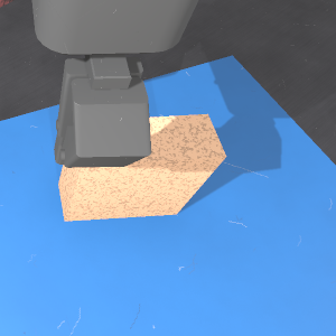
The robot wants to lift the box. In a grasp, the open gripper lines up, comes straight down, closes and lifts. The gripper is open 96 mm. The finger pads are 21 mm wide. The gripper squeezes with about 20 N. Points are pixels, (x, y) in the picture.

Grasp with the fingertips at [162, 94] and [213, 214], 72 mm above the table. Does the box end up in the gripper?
Yes
